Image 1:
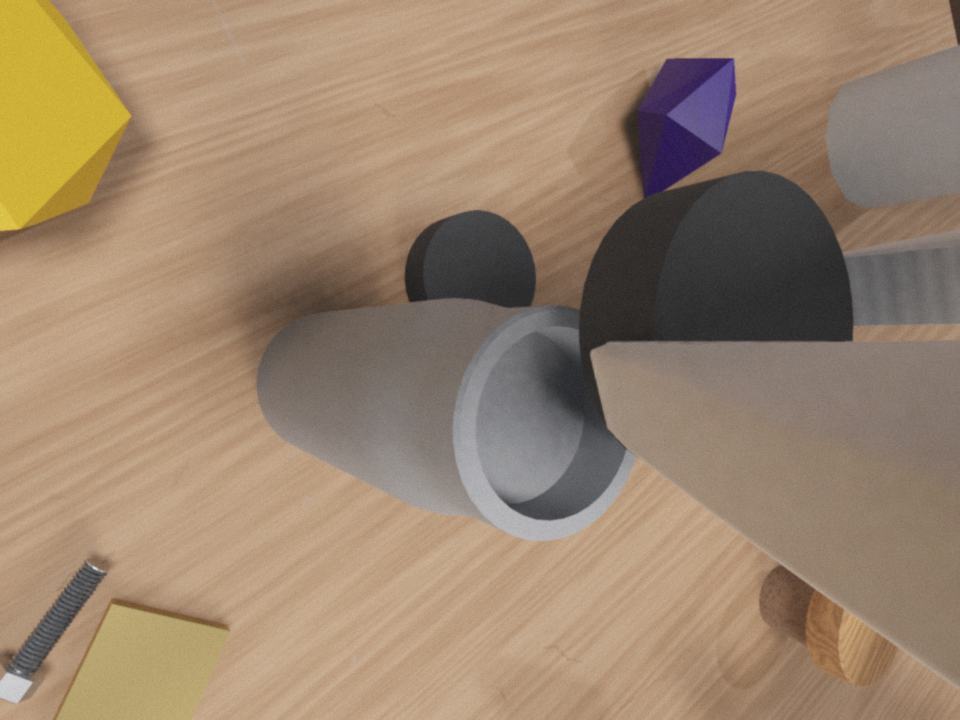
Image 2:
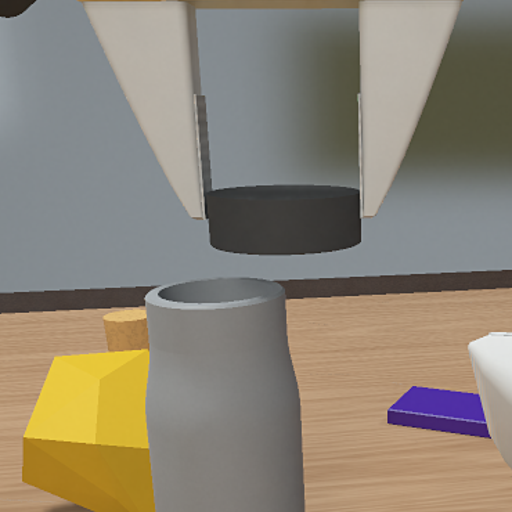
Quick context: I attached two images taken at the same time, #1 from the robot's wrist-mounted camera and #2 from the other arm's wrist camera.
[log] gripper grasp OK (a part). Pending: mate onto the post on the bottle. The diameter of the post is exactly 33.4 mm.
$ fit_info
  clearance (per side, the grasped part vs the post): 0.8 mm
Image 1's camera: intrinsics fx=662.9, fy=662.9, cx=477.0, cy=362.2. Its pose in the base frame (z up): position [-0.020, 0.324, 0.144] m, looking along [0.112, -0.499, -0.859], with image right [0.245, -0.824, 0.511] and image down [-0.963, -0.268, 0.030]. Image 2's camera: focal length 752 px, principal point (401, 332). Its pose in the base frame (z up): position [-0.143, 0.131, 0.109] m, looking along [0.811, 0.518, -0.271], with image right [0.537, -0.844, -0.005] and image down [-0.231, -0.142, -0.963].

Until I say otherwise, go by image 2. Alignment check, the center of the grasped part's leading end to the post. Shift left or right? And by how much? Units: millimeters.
left, 17.9 mm
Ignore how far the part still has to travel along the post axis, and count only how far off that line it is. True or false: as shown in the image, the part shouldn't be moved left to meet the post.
False
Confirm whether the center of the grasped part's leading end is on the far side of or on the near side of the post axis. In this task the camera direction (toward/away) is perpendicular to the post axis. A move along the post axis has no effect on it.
far side
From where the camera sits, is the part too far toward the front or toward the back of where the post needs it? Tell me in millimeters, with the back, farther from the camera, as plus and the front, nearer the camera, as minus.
+5.5 mm
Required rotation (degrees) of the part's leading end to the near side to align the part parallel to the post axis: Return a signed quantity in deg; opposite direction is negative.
1
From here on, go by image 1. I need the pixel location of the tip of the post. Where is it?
(559, 423)
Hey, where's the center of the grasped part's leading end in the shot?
(684, 330)
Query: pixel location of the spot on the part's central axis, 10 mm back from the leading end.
(747, 329)
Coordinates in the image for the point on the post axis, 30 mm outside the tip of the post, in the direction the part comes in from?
(740, 455)
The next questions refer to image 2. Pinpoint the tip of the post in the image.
(216, 290)
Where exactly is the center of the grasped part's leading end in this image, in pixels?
(286, 242)
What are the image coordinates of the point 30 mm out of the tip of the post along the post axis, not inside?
(206, 164)
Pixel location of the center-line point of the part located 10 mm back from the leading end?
(285, 202)
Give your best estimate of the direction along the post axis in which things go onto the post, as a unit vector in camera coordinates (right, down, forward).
[0.00, 0.96, 0.27]
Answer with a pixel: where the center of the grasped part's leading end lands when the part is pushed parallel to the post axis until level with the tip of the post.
(288, 282)
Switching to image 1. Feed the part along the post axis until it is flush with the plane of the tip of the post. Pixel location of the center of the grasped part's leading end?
(630, 330)
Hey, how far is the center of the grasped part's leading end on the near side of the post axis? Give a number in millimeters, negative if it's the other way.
-12.3
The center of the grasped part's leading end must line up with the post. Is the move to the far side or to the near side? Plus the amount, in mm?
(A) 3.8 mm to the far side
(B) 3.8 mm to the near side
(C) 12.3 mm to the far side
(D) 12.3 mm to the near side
D
